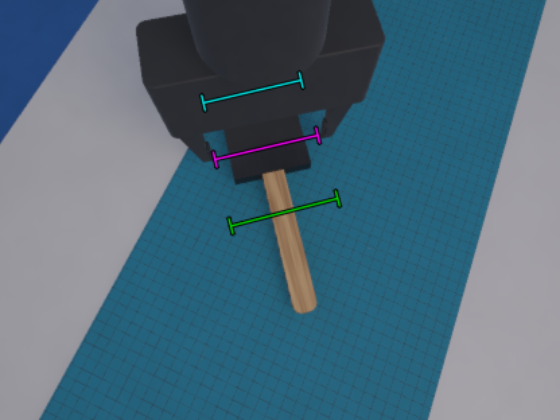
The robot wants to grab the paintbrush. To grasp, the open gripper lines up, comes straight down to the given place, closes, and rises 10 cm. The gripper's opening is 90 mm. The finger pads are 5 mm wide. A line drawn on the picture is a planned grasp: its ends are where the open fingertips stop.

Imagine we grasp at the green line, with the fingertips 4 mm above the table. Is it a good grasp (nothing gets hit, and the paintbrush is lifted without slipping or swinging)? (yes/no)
yes
